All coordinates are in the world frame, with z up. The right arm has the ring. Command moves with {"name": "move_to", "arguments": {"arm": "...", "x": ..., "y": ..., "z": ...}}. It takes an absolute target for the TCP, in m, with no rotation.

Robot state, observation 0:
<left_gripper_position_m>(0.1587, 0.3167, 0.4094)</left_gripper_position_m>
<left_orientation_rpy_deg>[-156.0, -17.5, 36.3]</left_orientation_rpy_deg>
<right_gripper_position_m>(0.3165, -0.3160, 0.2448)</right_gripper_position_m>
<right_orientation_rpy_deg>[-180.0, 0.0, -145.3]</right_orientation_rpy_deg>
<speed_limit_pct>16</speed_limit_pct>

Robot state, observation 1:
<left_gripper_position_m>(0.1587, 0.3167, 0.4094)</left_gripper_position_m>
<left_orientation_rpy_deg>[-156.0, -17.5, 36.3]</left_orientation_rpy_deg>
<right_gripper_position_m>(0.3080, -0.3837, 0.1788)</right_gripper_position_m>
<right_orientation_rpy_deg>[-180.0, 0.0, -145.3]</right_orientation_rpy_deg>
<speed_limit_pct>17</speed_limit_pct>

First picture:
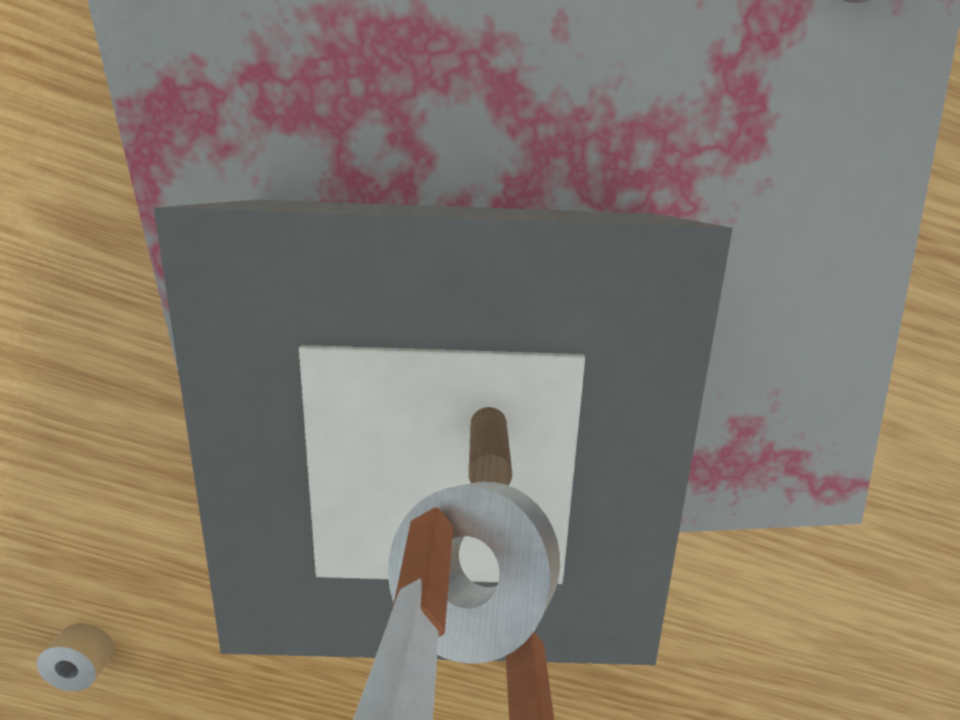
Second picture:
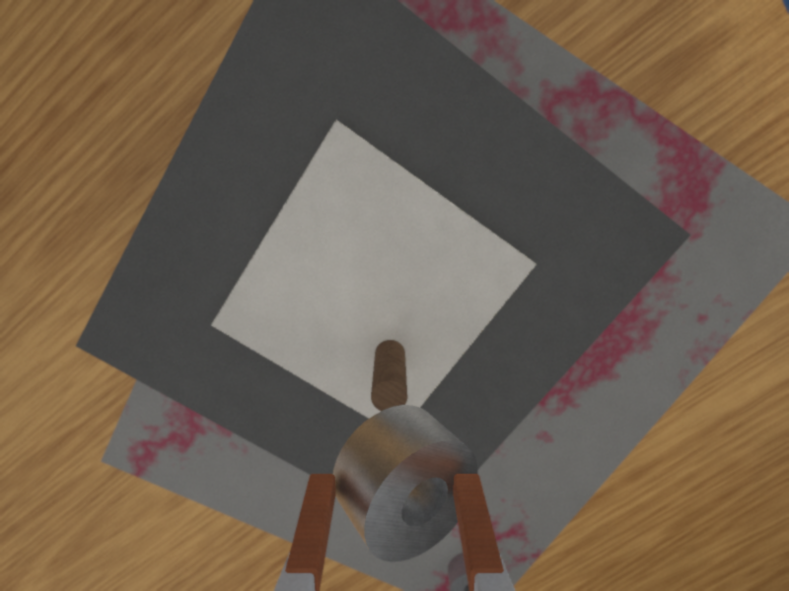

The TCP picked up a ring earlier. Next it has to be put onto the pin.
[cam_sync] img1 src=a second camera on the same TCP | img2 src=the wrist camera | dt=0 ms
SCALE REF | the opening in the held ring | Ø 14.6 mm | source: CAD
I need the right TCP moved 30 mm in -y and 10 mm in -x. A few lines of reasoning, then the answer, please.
Now at (0.3080, -0.3837, 0.1788)
Move by (-0.0100, -0.0300, 0.0000)
x: 0.3080 - 0.0100 = 0.2980
y: -0.3837 - 0.0300 = -0.4137
z: 0.1788 + 0.0000 = 0.1788
Answer: {"name": "move_to", "arguments": {"arm": "right", "x": 0.2980, "y": -0.4137, "z": 0.1788}}
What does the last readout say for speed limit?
17%
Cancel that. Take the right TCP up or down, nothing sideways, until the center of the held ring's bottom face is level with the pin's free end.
{"name": "move_to", "arguments": {"arm": "right", "x": 0.3080, "y": -0.3837, "z": 0.1412}}
